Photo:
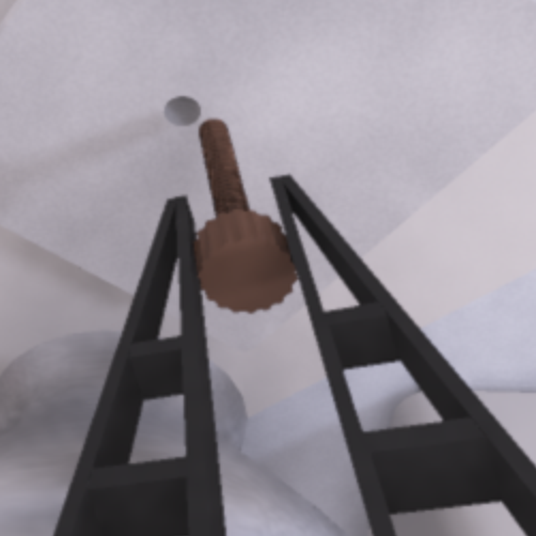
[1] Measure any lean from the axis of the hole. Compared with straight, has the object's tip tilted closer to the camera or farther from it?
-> Farther from the camera.
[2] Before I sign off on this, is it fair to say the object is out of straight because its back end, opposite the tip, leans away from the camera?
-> No
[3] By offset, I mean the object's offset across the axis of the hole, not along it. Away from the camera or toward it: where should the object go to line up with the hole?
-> Away from it
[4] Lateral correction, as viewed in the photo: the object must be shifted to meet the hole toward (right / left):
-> Left
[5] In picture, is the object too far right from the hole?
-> Yes
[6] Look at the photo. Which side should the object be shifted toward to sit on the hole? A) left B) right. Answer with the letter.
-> A
